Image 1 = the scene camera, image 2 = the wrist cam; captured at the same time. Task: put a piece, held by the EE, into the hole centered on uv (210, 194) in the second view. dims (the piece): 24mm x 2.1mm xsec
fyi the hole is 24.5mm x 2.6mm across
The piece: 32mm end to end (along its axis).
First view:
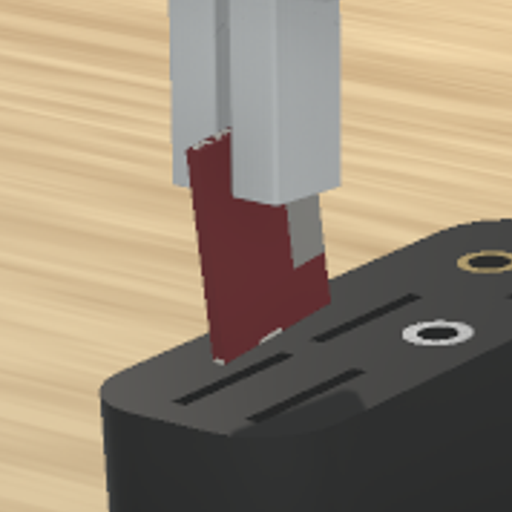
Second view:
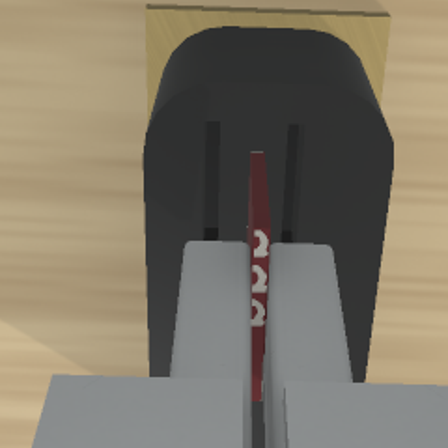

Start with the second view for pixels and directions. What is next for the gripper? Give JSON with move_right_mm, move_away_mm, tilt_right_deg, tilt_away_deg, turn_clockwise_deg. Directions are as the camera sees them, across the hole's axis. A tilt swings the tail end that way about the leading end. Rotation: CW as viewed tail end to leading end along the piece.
{"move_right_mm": -7.1, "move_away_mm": -1.9, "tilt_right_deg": 0, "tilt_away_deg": 5, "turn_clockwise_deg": 0}
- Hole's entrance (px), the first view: (306, 395)
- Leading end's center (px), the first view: (273, 332)
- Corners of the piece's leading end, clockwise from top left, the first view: (213, 363), (319, 301), (331, 303), (224, 365)
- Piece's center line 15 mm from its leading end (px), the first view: (261, 234)
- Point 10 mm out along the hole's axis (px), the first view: (303, 328)
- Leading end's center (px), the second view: (254, 226)
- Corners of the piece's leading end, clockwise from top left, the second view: (250, 151), (264, 151), (258, 296), (245, 295)
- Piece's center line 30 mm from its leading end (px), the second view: (257, 312)
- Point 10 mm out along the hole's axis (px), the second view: (208, 221)
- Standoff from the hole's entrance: 7.4 mm
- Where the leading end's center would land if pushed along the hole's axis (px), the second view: (254, 206)
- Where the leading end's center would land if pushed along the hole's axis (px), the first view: (275, 382)

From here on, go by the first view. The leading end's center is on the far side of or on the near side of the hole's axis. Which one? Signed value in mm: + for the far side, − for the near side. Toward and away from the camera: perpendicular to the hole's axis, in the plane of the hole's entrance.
6.0

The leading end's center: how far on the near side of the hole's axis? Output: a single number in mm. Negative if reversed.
-6.0

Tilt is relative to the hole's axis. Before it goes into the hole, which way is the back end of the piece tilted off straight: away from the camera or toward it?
The back end is tilted 3.9° toward the camera.
